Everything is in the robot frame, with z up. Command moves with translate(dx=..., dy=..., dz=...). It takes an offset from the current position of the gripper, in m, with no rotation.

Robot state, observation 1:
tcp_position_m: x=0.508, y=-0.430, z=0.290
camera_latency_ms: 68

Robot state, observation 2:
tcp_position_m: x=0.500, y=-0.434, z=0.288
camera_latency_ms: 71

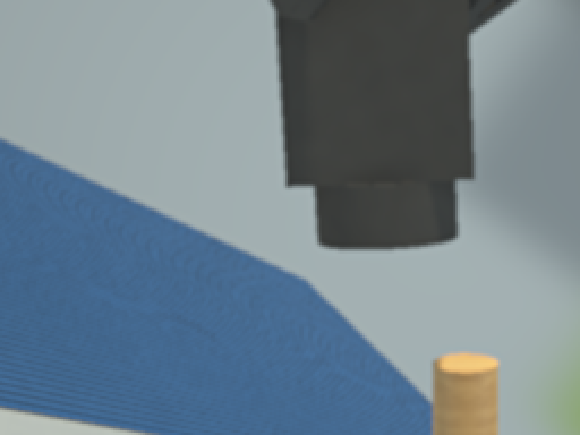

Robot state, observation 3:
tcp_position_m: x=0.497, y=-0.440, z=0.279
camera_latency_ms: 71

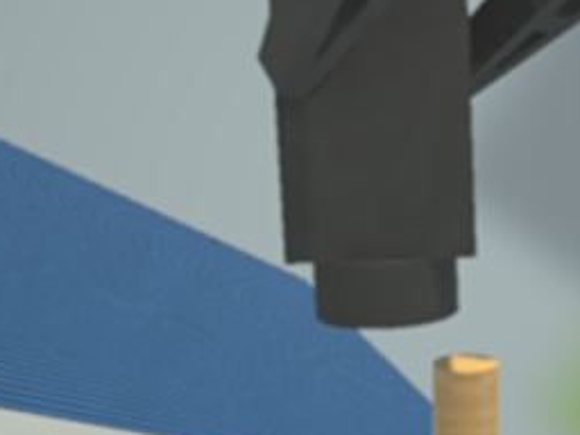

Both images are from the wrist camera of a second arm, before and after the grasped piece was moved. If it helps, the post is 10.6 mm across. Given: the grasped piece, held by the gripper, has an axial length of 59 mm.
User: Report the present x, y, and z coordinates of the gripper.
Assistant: x=0.497, y=-0.440, z=0.279
